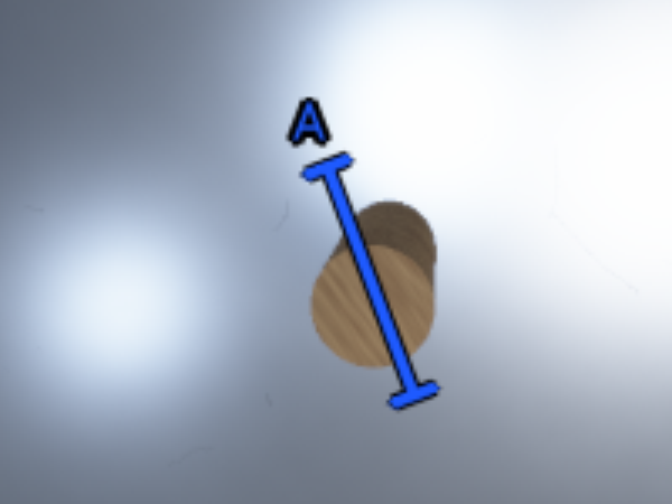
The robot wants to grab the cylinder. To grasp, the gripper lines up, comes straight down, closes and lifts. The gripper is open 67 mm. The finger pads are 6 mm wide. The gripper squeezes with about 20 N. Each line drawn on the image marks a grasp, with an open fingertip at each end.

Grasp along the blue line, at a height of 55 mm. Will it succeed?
Yes.
